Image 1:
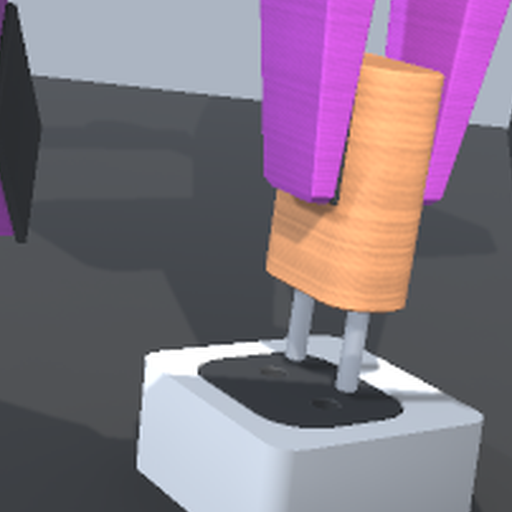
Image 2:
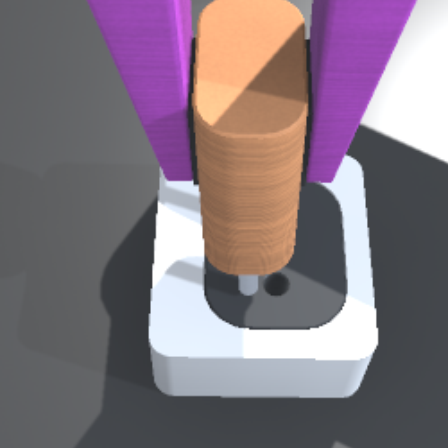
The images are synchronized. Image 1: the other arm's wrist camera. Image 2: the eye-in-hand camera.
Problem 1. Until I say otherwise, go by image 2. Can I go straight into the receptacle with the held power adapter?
Not yet. Swing the held power adapter's top 2° right, pivoting on its lower end. Move the held power adapter 6 mm right and 3 mm away from the camera. Then push it straight in.
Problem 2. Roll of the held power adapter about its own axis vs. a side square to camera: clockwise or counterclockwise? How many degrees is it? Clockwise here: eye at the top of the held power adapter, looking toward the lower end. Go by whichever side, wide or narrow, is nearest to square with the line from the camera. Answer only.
0°
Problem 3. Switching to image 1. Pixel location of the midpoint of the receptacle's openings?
(298, 387)
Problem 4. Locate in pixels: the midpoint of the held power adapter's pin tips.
(319, 373)
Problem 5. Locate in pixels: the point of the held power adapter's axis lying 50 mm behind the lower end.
(357, 137)
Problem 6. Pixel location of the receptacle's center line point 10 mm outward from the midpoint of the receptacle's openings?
(304, 340)
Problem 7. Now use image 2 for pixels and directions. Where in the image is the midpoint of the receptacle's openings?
(275, 248)
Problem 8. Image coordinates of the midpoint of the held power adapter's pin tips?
(248, 251)
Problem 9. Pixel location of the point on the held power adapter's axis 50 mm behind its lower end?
(250, 117)
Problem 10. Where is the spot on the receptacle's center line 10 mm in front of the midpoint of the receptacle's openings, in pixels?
(278, 226)
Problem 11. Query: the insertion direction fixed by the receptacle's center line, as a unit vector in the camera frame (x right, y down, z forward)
[-0.06, 0.56, 0.82]
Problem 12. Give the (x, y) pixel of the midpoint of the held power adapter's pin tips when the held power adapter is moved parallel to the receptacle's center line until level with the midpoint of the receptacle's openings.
(248, 254)
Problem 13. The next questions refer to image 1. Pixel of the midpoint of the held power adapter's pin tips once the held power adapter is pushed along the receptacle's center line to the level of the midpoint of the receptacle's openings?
(318, 380)
